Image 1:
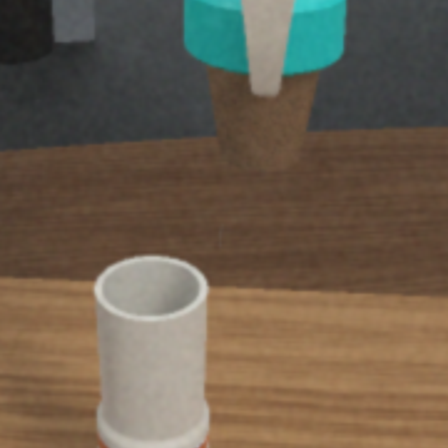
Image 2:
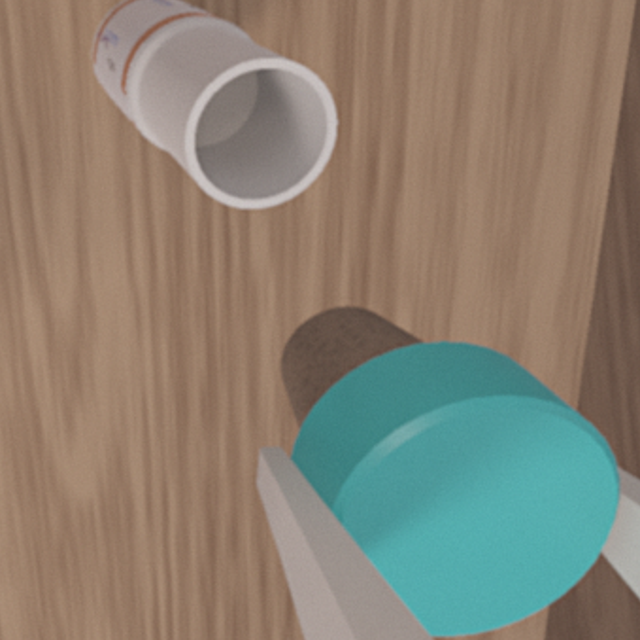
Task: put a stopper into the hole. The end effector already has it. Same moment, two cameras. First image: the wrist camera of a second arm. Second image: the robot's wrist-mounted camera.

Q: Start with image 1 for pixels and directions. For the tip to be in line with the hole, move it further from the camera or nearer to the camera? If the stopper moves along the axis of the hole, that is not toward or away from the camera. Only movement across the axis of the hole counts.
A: Further

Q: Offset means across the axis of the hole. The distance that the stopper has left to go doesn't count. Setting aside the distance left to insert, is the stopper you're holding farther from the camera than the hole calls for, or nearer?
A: Nearer

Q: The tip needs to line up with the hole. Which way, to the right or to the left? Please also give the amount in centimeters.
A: 2.57 cm left
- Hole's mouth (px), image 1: [151, 287]
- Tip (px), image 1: [259, 152]
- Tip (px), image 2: [338, 359]
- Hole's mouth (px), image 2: [260, 135]
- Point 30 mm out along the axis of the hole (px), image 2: [325, 183]
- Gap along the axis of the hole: 3.95 cm
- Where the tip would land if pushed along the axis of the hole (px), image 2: [255, 263]
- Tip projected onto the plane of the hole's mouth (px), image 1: [252, 294]
